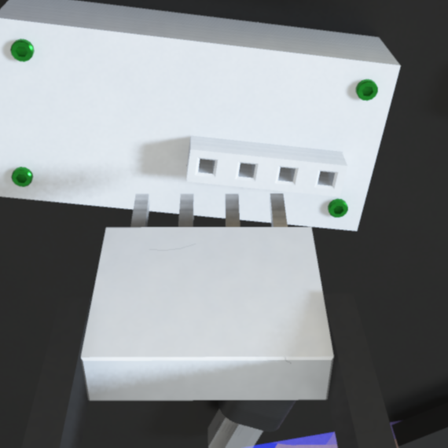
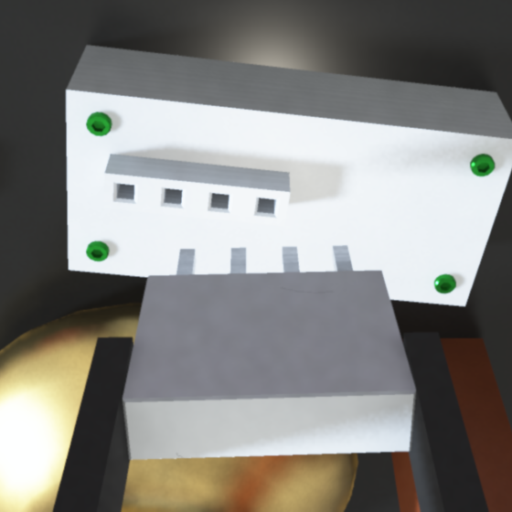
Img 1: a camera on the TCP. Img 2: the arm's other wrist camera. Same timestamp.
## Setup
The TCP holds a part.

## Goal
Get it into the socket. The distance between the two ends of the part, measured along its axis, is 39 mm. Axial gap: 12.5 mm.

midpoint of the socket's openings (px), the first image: (266, 173)
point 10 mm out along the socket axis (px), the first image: (271, 199)
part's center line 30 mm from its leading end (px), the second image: (268, 375)
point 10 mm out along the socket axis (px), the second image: (191, 235)
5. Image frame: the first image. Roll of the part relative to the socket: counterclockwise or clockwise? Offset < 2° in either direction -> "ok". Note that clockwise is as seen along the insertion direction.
counterclockwise
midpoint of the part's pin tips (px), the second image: (264, 253)
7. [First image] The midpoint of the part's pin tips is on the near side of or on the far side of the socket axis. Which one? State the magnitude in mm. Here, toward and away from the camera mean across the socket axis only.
near side, 3.0 mm
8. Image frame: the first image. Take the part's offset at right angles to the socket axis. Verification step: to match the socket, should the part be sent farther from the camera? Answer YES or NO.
YES
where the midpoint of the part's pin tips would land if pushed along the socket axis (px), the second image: (264, 208)
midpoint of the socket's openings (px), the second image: (196, 200)
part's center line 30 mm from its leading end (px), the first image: (208, 327)
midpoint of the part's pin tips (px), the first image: (209, 198)
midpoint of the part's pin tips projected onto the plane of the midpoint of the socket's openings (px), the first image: (208, 166)
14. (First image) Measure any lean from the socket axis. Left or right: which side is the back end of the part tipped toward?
Left
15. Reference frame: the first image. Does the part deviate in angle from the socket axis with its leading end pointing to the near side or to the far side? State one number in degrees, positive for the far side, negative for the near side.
-7.6
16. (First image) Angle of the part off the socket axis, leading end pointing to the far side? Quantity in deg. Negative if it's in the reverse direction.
-7.6
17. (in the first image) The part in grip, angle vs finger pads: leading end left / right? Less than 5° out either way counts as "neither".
neither
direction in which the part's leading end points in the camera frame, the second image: [-0.04, -0.43, 0.90]
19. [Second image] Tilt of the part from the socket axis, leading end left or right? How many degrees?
left, 0.7°
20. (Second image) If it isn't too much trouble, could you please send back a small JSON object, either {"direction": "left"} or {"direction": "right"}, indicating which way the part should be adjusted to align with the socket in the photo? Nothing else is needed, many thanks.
{"direction": "left"}
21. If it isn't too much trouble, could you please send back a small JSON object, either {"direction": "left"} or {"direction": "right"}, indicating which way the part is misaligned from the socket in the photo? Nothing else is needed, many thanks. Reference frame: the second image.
{"direction": "right"}
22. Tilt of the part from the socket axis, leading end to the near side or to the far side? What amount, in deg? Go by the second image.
far side, 7.9°
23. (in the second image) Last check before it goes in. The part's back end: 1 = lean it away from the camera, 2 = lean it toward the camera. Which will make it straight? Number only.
1
